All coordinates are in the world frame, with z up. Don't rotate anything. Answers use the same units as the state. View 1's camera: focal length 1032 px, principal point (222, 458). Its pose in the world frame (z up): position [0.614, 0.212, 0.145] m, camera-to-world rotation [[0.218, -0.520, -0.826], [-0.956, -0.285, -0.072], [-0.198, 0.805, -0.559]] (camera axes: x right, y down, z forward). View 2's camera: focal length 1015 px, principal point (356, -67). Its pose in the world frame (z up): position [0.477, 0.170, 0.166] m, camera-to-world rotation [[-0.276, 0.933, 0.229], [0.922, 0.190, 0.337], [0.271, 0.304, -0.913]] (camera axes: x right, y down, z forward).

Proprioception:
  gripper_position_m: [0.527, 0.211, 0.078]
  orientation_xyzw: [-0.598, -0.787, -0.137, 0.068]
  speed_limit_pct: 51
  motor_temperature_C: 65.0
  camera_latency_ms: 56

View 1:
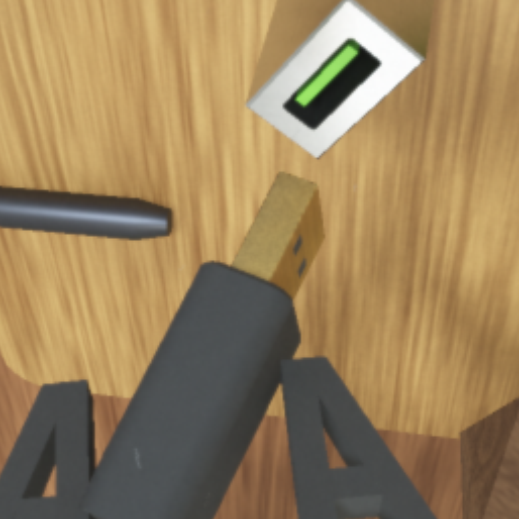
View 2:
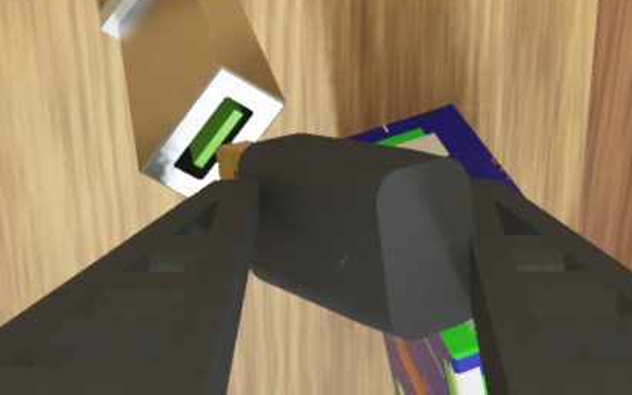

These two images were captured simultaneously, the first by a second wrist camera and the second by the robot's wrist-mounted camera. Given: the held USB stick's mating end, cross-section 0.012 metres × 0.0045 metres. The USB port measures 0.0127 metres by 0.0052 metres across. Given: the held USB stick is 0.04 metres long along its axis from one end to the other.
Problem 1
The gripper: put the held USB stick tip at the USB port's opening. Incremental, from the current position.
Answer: [0.002, 0.000, -0.018]
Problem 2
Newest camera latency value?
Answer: 56 ms
